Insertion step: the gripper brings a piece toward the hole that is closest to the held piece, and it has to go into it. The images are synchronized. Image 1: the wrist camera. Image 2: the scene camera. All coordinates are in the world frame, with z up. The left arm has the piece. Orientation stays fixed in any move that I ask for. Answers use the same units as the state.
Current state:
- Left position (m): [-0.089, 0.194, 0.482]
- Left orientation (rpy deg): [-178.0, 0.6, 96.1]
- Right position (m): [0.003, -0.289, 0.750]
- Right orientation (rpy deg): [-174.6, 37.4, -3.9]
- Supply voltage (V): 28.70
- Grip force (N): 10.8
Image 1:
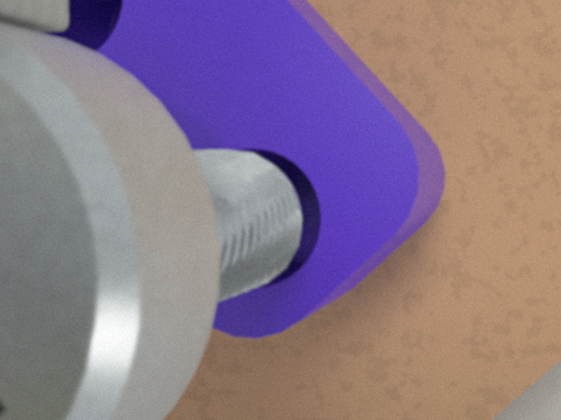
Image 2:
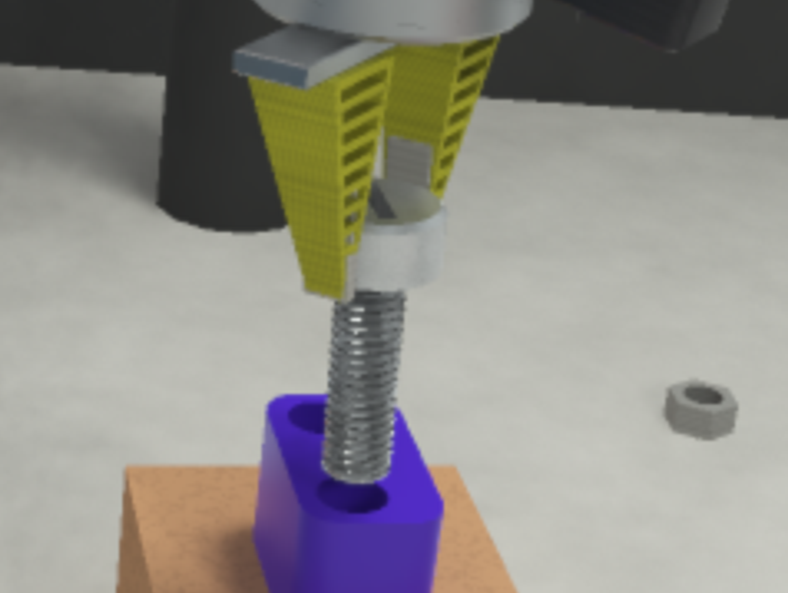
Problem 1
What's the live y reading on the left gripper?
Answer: 0.194 m

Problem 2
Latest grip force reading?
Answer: 10.8 N
